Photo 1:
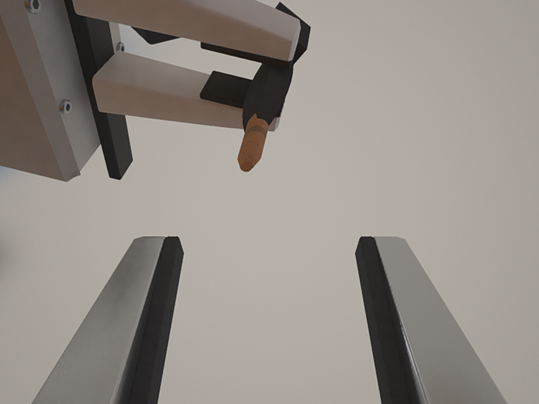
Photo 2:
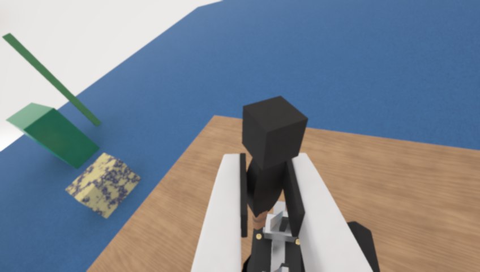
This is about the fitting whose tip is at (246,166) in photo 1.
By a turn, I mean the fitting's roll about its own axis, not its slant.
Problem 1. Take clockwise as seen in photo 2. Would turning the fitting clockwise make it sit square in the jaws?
Yes
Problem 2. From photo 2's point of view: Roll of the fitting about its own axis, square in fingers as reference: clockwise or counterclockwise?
Counterclockwise
